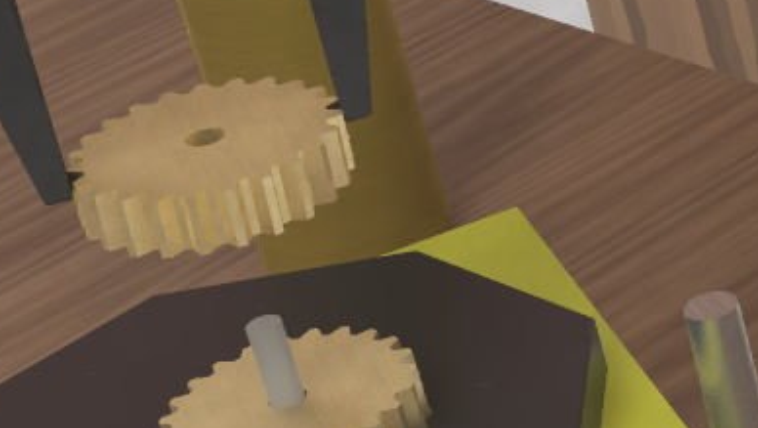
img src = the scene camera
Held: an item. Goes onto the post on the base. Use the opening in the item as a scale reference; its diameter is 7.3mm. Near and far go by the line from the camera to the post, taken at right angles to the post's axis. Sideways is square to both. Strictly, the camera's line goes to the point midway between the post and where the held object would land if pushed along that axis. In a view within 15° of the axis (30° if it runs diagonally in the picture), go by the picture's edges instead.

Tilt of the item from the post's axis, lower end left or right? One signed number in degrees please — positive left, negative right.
3.5
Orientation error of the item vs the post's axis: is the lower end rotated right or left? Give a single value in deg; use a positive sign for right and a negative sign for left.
-3.5
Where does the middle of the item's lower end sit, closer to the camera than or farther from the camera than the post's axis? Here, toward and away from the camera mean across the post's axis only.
Farther
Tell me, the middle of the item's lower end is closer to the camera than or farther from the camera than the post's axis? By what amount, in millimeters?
Farther, 1.3 mm
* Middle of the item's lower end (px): (219, 191)
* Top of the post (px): (263, 324)
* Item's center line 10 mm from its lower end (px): (206, 142)
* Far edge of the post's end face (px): (260, 316)
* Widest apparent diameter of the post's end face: 37 px
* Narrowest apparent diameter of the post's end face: 17 px
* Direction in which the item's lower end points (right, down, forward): [0.11, 0.89, 0.43]
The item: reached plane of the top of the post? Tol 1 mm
No
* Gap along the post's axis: 27.8 mm
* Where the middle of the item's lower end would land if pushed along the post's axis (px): (261, 321)
